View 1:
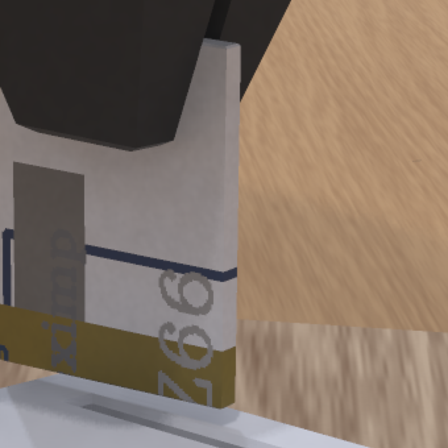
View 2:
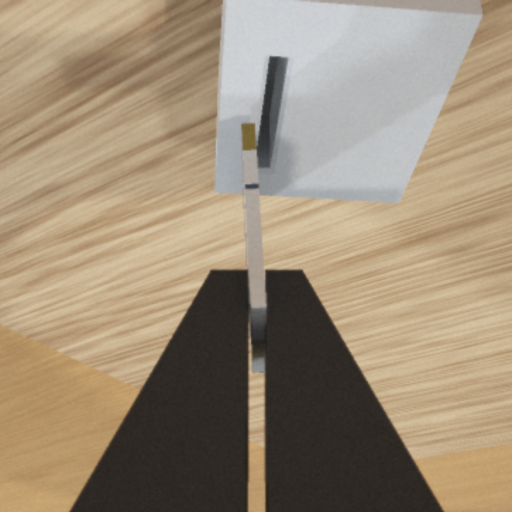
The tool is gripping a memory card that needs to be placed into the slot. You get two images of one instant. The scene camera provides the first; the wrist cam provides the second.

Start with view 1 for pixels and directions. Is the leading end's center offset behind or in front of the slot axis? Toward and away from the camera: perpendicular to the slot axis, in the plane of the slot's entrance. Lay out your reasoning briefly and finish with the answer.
View 1: leading end at [115, 382], slot at [190, 430]
View 2: leading end at [248, 171], slot at [269, 121]
Let g be the gap along the axis, d the offset away from view 1's camera, and s the offset to the right in view 1
s ≈ -6.7 mm
In view 1 it looks 3.9 mm out along the axis: 0.96 g + 0.29 d = 3.9
In view 2 it looks -3.6 mm across the axis (right is positive): -0.84 d - 0.55 s = -3.6
Solving: g = 1.4 mm, d = 8.7 mm
Answer: behind

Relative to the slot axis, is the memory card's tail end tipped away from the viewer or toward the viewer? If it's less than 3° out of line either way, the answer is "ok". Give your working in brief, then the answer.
If it were straight, the memory card would be seen about 74° from end-on
It's seen about 72° from end-on
Its tail end leans 74 - 72 = 2° toward the viewer, so its leading end points away from the viewer
Answer: ok

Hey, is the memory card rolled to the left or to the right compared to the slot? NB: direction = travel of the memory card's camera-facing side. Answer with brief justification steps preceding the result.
Across its leading end, its midline runs from [6, 357] to [228, 407]
Matched to the slot, that would run from [14, 355] to [220, 410]
So it's rolled about 5° to the right
Answer: right

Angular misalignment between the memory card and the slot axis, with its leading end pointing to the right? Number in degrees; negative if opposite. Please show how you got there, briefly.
Leading end at [115, 382]
20 mm back along its center line: [115, 162]
If it were straight, that would be at [125, 161]
The difference has a component of 9.9 px to the left
At about 11.72 px/mm, that's 9.9 / 11.72 = 0.8 mm
Its tail end leans asin(0.8 / 20) = 2° that way, so its leading end points to the right
Answer: +2
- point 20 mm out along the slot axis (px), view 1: [202, 204]
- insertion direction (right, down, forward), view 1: [-0.10, 0.95, 0.28]
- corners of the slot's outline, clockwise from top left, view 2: [269, 59], [288, 60], [270, 171], [254, 170]
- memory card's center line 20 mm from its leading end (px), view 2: [254, 274]
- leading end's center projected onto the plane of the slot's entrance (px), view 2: [248, 164]
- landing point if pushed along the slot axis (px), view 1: [114, 397]
